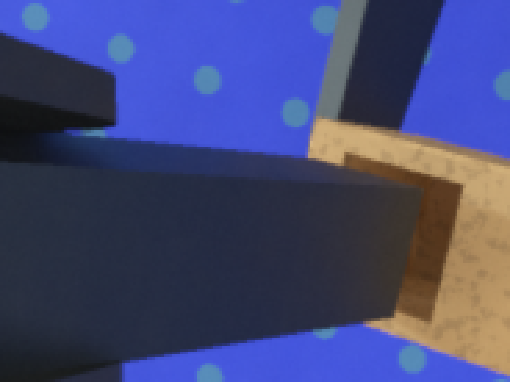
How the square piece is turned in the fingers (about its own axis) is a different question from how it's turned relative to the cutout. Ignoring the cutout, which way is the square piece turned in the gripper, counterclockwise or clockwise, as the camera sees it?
It's turned clockwise in the gripper.
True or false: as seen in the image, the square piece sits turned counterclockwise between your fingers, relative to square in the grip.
False
